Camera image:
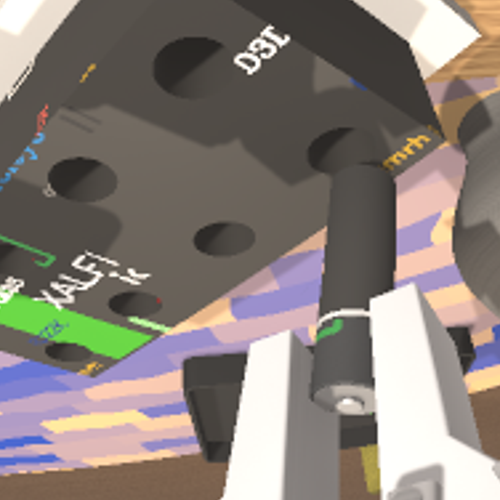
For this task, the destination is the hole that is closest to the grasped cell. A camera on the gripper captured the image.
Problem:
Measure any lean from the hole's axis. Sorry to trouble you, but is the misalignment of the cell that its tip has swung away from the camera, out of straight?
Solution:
Yes

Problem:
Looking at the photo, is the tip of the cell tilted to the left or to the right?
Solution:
To the right.

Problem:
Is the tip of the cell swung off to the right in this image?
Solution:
Yes.

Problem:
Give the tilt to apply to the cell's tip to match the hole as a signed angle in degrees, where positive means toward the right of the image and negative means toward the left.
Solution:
-13°

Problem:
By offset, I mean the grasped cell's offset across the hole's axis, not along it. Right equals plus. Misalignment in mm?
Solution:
2.8 mm

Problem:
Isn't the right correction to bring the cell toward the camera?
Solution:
Yes

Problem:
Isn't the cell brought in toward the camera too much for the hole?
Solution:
No

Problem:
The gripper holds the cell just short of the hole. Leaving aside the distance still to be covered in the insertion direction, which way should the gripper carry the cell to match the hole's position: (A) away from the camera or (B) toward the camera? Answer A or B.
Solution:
B
